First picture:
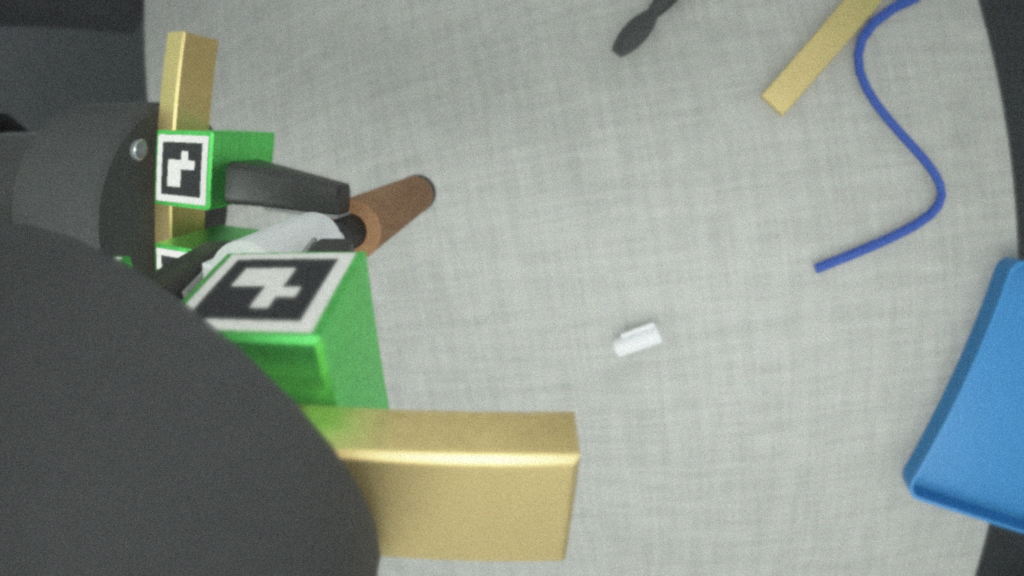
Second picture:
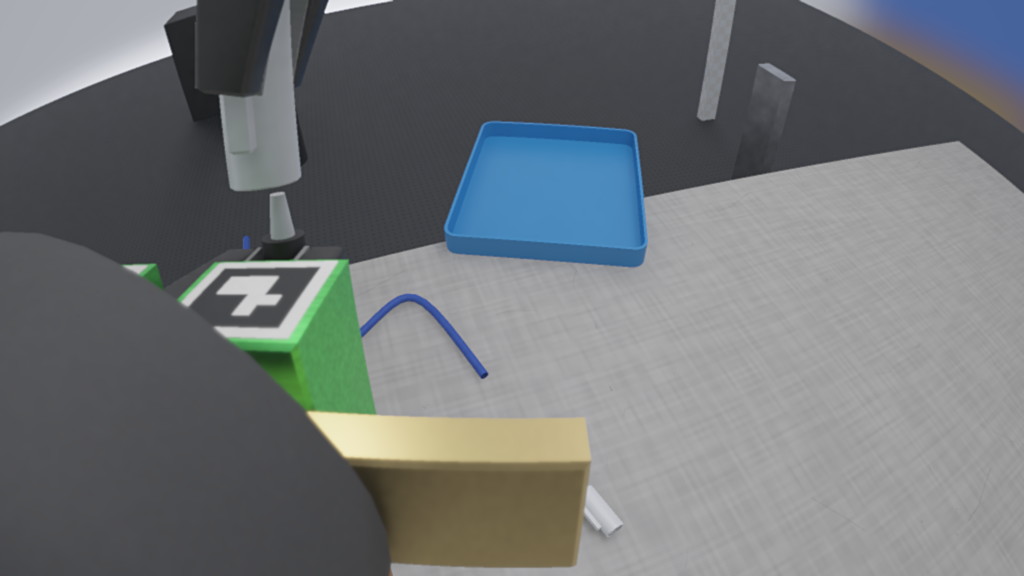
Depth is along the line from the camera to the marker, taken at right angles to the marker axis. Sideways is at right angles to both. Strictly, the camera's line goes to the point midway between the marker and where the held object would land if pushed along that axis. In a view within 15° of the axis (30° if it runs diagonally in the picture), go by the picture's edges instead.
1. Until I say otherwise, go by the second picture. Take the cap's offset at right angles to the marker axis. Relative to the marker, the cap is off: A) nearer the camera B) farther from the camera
A
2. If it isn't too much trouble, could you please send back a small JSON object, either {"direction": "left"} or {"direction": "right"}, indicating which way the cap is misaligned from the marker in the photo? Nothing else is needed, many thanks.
{"direction": "left"}
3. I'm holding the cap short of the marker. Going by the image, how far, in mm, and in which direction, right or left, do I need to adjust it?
2 mm, right
